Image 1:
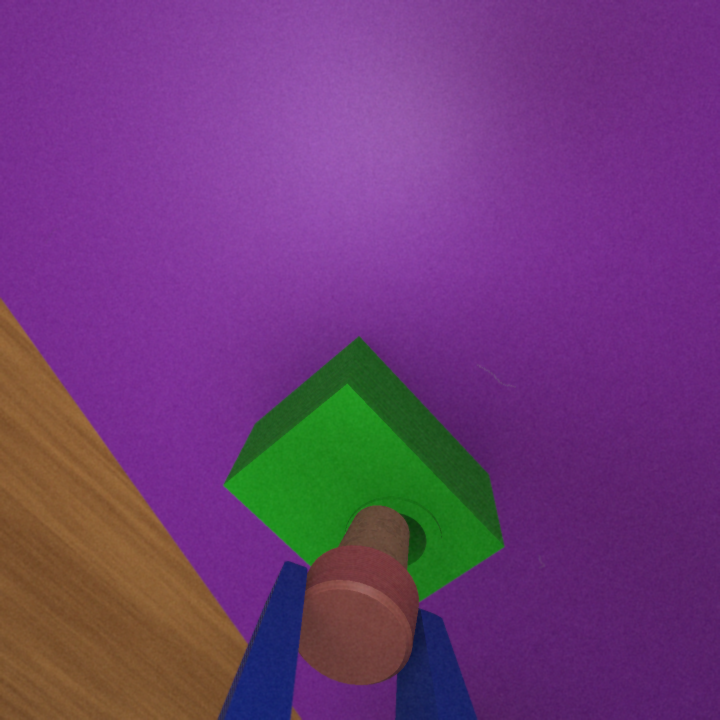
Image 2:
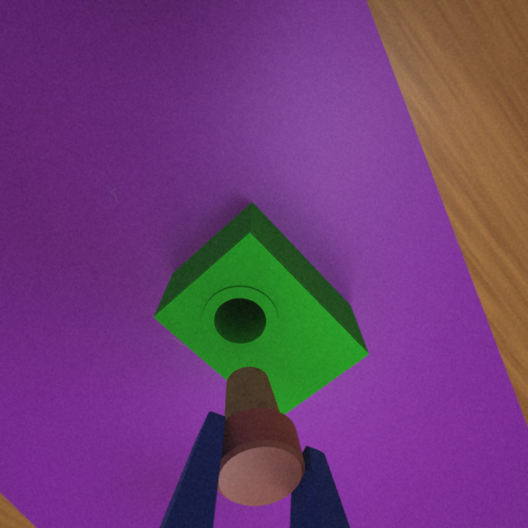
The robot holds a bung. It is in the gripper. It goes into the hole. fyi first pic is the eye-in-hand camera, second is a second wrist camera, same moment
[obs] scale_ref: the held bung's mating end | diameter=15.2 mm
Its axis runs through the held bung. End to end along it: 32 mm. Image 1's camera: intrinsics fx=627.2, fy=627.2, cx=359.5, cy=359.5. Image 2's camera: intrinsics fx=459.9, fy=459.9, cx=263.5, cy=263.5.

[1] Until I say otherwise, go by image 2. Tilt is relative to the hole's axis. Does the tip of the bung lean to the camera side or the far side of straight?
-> It leans to the camera side, by 2.5°.

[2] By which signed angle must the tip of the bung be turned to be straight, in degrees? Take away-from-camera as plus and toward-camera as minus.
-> +2.5°

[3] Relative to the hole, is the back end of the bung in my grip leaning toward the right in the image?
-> Yes

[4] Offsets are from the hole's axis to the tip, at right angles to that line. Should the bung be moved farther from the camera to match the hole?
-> No

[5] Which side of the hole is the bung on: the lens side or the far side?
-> the far side

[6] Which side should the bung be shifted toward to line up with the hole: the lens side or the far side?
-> the lens side

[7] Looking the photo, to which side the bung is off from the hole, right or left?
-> Right

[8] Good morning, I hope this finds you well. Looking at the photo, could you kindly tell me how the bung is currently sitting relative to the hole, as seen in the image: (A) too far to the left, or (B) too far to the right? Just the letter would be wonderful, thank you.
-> B

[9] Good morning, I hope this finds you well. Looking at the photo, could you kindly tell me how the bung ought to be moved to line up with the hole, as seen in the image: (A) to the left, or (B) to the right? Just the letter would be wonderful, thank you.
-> A
